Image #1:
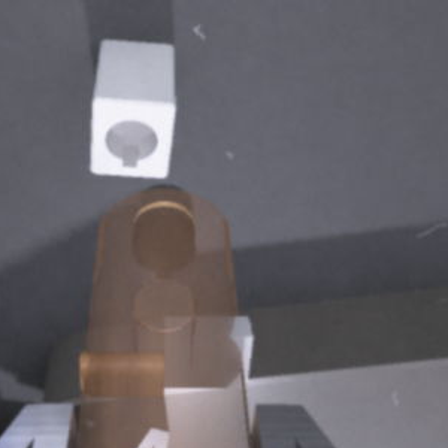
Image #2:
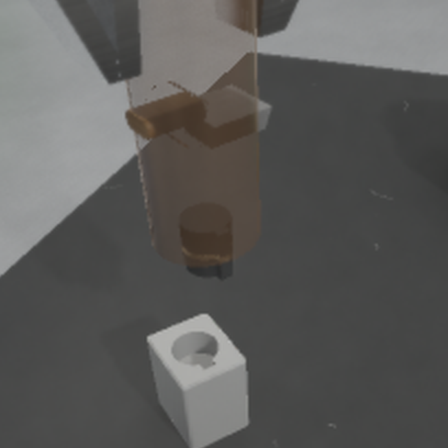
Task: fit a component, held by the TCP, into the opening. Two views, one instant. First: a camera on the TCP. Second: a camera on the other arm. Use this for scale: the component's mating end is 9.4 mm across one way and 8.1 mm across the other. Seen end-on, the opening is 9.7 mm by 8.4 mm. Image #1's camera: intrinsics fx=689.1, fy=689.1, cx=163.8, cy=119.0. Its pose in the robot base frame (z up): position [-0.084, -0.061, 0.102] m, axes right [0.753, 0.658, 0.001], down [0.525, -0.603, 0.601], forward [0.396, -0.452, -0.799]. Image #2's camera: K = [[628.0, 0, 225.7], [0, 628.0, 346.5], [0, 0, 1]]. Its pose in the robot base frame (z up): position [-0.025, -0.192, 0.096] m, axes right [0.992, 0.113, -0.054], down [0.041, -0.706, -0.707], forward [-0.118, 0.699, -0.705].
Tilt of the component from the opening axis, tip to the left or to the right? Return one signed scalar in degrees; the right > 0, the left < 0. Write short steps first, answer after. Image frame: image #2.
Tip at [208, 262]
30 mm back along its center line: [191, 76]
If it were straight, that would be at [191, 76]
The difference has a component of 0.0 px to the left
At about 7.74 px/mm, that's 0.0 / 7.74 = 0.0 mm
Its rear end leans asin(0.0 / 30) = 0° that way
Final answer: 0
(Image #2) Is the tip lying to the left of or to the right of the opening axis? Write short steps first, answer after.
Tip at [208, 262], opening at [195, 347]
Gap along the axis ≈ 15.5 mm
Pushed straight in, it lands at [215, 331]
Its miss has a component of 21.8 px to the right
Scale that way ≈ 5.61 px/mm
Offset = 21.8 / 5.61 = 3.9 mm
Final answer: right
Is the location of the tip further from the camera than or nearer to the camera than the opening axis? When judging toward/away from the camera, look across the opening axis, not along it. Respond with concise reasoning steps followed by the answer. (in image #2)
Image #2: tip at [208, 262], opening at [195, 347]
Image #1: tip at [164, 204], opening at [131, 141]
Let g be the gap along the axis, d the offset away from image #2's camera, and s the offset to the right in image #2
s ≈ 3.9 mm
In image #2 it looks 13.5 mm out along the axis: 0.71 g + 0.7 d - 0.02 s = 13.5
In image #1 it looks 8.5 mm out along the axis: 0.63 g - 0.71 d + 0.33 s = 8.5
Solving: g = 15.5 mm, d = 3.6 mm
Final answer: further
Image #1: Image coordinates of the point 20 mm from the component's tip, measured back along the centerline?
[164, 326]
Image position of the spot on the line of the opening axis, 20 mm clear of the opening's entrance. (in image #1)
[125, 234]
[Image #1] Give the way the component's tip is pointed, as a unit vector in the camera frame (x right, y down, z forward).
[0.00, -0.60, 0.80]
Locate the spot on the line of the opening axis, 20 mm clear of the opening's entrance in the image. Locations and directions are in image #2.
[183, 256]
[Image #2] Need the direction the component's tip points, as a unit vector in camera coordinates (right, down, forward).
[0.05, 0.71, 0.71]
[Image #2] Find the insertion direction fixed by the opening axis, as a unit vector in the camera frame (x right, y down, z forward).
[0.05, 0.71, 0.71]
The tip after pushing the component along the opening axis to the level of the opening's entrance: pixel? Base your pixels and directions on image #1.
[163, 135]
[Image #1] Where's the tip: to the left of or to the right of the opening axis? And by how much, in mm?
right, 5.1 mm
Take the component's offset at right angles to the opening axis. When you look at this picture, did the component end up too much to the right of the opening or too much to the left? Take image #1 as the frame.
right
